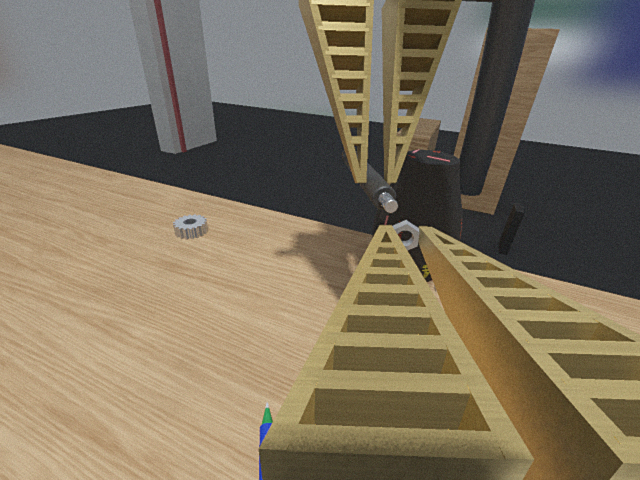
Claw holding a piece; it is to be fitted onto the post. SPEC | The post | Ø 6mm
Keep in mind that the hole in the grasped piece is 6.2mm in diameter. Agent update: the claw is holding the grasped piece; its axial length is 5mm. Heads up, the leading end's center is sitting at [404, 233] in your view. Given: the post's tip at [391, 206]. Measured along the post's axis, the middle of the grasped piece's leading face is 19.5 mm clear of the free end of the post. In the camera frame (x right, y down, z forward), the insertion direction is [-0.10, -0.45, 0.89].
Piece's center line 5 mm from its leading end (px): [405, 238]
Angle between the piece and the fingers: 11°
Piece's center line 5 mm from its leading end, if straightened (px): [408, 239]
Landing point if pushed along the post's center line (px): [389, 214]
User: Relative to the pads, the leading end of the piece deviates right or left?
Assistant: Right
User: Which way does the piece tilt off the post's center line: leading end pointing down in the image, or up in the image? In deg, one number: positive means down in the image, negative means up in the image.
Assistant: 5
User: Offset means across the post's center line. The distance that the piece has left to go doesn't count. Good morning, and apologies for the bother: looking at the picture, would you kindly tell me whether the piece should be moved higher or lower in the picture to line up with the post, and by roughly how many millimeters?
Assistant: Higher, by 3.6 mm
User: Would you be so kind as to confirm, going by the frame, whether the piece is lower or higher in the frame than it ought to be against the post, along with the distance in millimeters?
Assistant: Lower, 3.6 mm
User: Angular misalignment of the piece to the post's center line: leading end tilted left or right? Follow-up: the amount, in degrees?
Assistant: Right, 16°
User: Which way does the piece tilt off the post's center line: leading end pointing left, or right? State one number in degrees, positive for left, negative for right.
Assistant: -16
